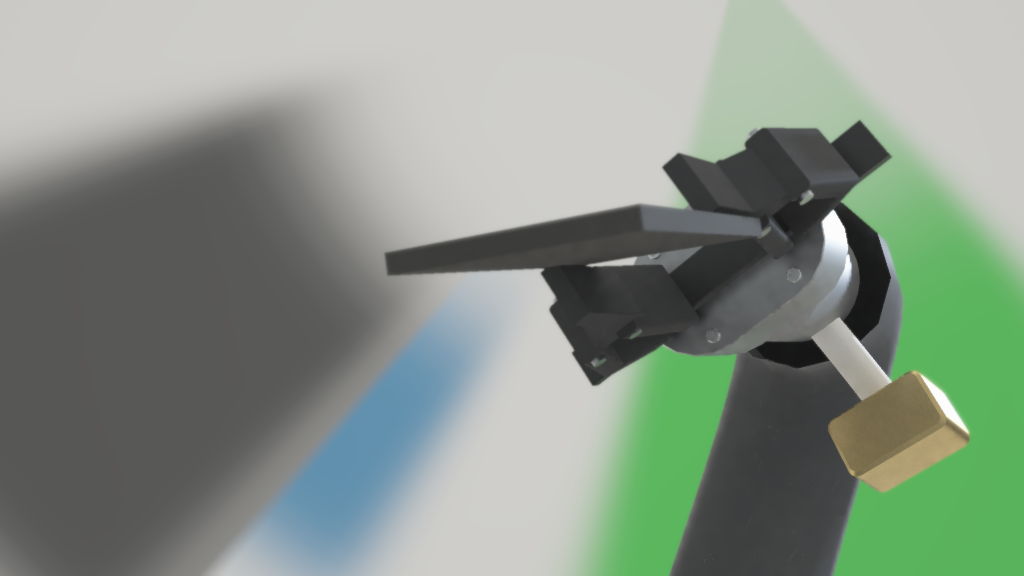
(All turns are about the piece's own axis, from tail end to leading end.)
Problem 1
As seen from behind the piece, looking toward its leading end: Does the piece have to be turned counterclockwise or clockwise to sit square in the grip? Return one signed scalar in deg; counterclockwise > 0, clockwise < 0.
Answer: -29.4
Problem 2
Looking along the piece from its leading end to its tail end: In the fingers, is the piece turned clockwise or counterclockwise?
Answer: clockwise
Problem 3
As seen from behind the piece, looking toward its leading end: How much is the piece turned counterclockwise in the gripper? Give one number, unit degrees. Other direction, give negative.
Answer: 29.4
